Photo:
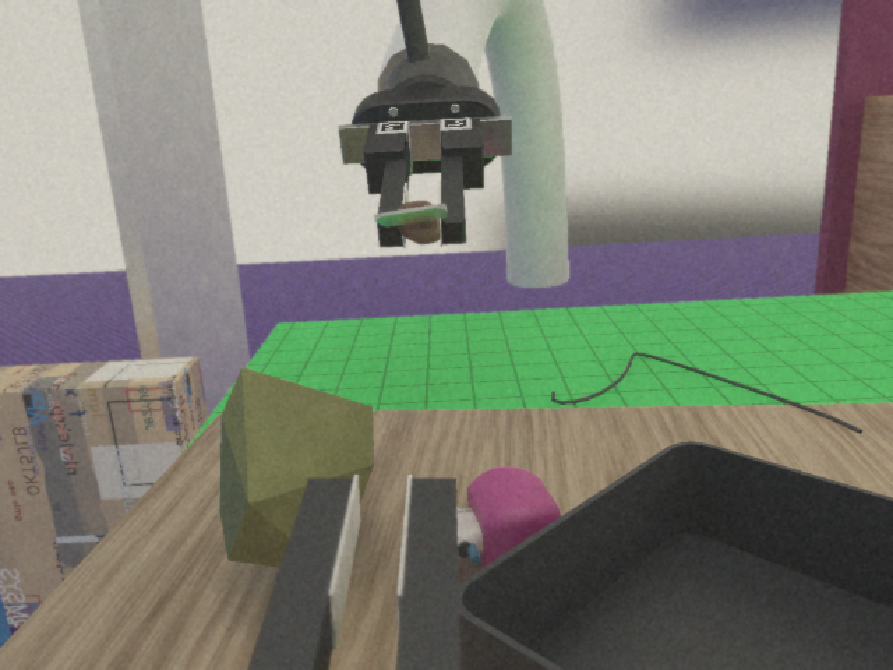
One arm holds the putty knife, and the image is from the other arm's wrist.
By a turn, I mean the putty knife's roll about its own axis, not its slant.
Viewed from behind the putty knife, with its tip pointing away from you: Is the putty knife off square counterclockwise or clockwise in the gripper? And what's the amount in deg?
clockwise, 6°
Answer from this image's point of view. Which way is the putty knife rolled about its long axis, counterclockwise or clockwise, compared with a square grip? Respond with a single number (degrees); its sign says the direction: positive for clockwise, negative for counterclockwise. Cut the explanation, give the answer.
-6
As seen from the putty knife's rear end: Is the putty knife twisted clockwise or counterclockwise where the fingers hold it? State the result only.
clockwise
